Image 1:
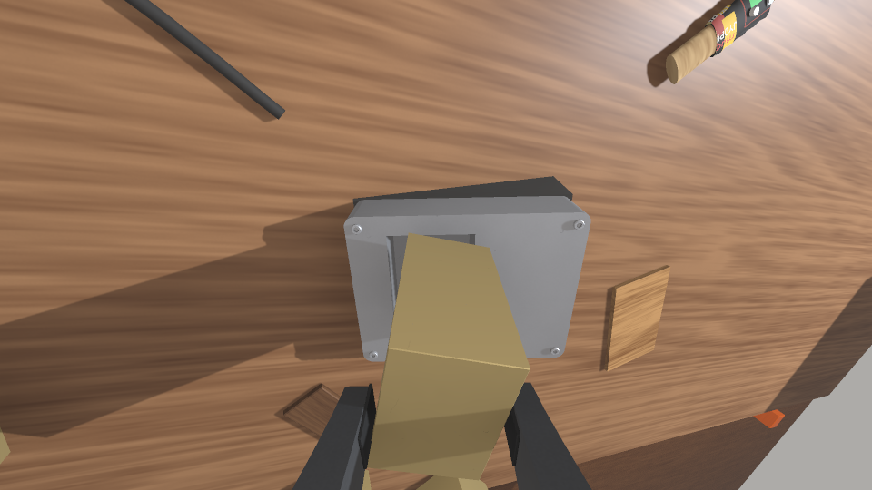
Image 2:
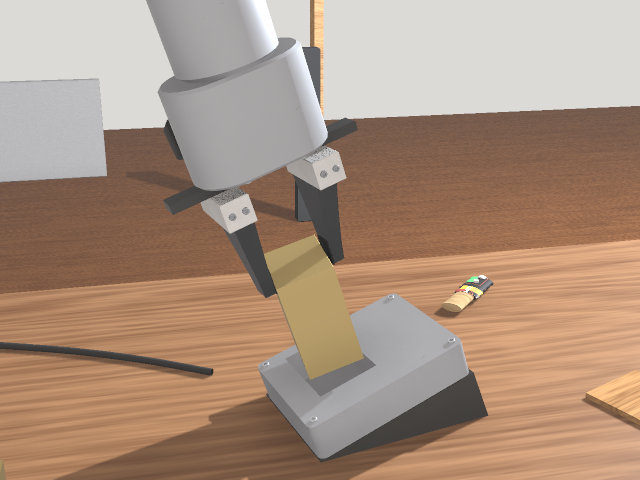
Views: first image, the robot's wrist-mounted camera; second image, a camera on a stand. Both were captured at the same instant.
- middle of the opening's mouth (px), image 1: (432, 285)
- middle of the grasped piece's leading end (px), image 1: (437, 287)
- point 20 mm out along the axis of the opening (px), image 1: (432, 311)
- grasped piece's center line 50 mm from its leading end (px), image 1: (439, 374)
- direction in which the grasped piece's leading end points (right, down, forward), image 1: [0.00, -0.44, 0.90]
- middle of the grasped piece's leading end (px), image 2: (327, 348)
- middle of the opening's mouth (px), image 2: (329, 361)
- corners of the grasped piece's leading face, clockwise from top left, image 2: (293, 339), (343, 320), (364, 358), (310, 380)
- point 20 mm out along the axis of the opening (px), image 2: (320, 336)
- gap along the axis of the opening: 7 mm
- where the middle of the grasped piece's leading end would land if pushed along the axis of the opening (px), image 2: (330, 357)
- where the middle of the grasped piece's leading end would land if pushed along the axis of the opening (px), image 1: (437, 279)
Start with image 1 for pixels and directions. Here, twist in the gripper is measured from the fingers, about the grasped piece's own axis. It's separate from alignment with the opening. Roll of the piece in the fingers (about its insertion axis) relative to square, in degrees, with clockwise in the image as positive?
12.5°
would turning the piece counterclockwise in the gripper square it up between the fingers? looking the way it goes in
yes
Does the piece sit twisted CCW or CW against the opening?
It sits twisted 12.5° CW.
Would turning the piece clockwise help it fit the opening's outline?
No.
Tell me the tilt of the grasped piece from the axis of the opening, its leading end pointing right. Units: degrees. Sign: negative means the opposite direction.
0.4
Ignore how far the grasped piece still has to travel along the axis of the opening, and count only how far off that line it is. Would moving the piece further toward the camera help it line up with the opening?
No
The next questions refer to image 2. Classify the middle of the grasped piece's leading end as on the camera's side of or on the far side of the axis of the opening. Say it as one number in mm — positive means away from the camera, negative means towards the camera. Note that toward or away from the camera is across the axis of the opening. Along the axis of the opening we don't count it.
4
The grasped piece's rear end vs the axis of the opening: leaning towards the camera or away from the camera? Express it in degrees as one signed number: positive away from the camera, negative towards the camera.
-0.5
